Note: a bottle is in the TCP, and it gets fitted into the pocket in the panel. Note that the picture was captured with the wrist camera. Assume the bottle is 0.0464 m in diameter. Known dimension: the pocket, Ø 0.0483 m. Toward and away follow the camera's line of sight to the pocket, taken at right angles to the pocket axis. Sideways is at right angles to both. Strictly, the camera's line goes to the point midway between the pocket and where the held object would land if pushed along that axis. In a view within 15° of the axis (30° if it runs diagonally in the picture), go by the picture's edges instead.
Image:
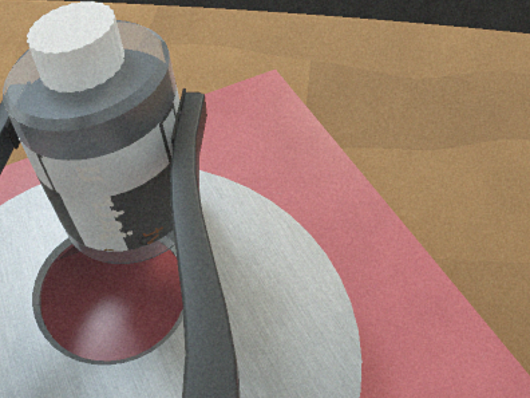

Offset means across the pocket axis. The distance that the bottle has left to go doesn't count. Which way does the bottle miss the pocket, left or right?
right
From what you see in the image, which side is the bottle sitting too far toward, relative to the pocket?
The right
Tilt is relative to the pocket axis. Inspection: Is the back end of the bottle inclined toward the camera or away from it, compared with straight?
The back end is inclined 3.0° away from the camera.
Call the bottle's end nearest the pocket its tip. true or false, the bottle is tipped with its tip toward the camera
true
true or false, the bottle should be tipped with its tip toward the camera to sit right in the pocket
false
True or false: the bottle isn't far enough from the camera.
False
